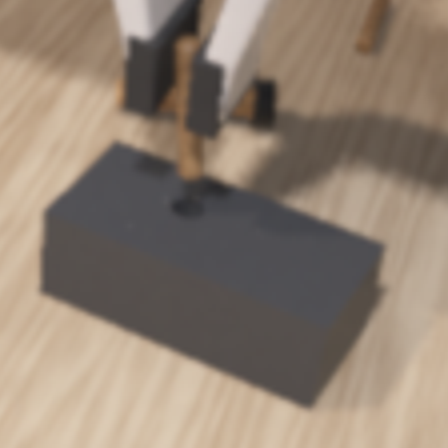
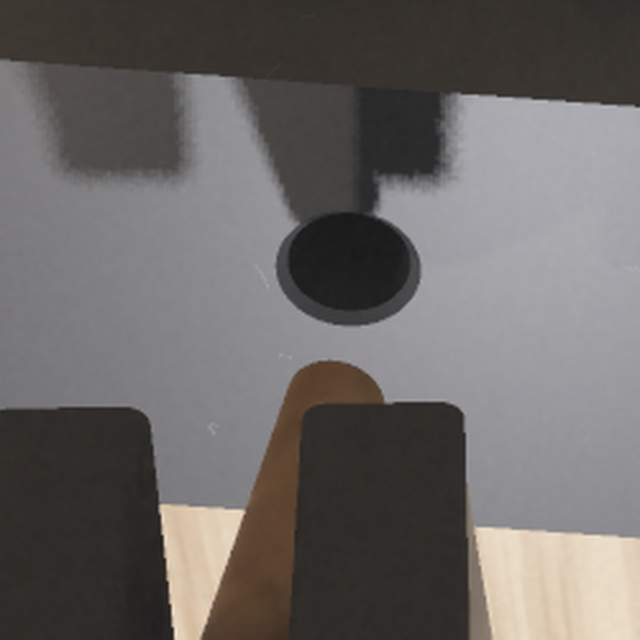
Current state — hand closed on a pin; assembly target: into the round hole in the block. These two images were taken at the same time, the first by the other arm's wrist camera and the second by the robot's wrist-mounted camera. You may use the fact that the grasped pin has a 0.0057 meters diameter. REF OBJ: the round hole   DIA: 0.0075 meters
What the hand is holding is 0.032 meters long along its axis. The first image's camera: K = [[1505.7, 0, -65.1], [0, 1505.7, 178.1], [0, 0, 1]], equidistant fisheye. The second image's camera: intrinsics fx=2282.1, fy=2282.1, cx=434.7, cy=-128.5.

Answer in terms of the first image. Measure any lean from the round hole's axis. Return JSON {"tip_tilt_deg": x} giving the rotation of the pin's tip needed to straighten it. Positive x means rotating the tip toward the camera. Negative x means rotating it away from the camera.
{"tip_tilt_deg": -6}
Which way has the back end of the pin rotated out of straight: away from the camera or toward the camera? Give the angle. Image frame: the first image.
Away from the camera, 6°
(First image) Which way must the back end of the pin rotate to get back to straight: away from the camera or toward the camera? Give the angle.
Toward the camera, 6°
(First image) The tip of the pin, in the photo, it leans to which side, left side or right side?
right
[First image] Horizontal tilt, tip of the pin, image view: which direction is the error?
Right
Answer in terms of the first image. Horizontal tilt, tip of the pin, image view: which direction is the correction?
Left
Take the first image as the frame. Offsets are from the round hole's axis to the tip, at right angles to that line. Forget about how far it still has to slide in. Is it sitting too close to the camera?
Yes
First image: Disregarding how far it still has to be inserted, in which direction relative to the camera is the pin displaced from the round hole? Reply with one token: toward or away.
toward
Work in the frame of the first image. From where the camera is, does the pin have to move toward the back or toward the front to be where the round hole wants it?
back
